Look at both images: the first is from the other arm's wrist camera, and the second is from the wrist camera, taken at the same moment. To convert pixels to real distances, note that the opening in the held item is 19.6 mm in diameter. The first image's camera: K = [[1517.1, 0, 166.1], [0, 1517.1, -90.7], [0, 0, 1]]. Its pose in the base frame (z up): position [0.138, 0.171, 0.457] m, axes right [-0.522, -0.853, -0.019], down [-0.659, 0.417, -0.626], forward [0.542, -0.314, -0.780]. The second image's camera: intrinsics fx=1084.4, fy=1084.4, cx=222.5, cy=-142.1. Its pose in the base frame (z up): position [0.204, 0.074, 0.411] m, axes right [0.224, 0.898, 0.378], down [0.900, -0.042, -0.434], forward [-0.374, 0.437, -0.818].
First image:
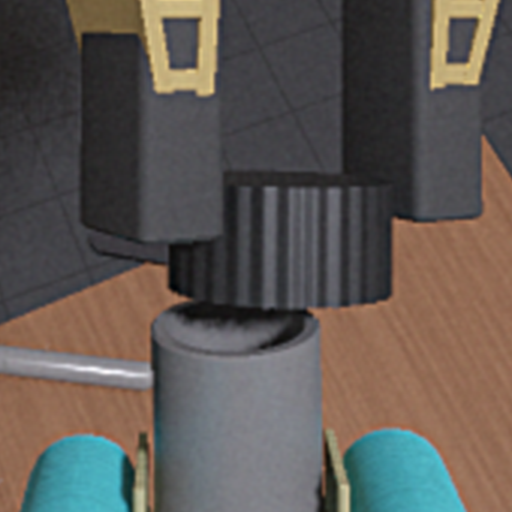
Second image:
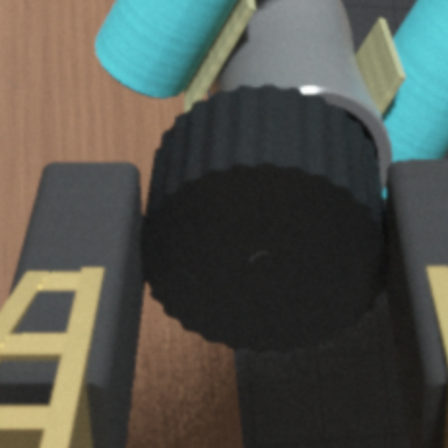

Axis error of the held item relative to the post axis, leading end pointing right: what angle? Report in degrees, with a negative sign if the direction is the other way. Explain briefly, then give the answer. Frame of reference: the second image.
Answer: Leading end at (265, 178)
10 mm back along its center line: (263, 248)
If it were straight, that would be at (278, 233)
The difference has a component of 17.7 px left
At about 10.36 px/mm, that's 17.7 / 10.36 = 1.7 mm
Its rear end leans asin(1.7 / 10) = 10° that way, so its leading end points right
=> +10
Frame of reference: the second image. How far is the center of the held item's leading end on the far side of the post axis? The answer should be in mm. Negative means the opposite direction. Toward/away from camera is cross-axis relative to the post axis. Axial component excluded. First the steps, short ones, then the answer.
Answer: The second image: leading end at (265, 178), post at (311, 164)
The first image: leading end at (279, 290), post at (235, 323)
Let g be the gap along the axis, d the offset away from the second image's camera, and s the offset to the right in the second image
s ≈ -5.1 mm
In the second image it looks -0.1 mm out along the axis: 0.53 g + 0.85 d + 0.03 s = -0.1
In the first image it looks 3.3 mm out along the axis: 0.93 g + 0.27 d - 0.25 s = 3.3
Solving: g = 2.6 mm, d = -1.6 mm
=> -1.6
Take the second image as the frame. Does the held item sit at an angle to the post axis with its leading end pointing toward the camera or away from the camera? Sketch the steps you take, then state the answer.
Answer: Leading end at (265, 178)
10 mm back along its center line: (263, 248)
If it were straight, that would be at (278, 233)
The difference has a component of 11.7 px away from the camera
At about 9.02 px/mm, that's 11.7 / 9.02 = 1.3 mm
Its rear end leans asin(1.3 / 10) = 7° that way, so its leading end points toward the camera
=> toward
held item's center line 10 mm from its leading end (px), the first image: (280, 195)
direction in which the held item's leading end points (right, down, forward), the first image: [-0.02, 0.99, -0.10]
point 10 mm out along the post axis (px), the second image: (327, 217)
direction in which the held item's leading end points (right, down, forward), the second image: [0.05, -0.41, 0.91]
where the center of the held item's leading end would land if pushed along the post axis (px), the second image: (262, 164)
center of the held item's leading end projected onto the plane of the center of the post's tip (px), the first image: (279, 314)
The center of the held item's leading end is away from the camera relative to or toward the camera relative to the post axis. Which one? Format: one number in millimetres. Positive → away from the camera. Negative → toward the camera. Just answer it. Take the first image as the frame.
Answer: +2.4
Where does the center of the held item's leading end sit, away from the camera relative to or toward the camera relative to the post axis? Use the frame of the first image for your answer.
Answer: away
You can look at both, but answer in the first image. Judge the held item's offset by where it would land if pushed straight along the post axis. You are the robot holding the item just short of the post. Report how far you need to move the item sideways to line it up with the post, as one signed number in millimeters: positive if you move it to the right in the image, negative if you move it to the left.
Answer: -4.7 mm
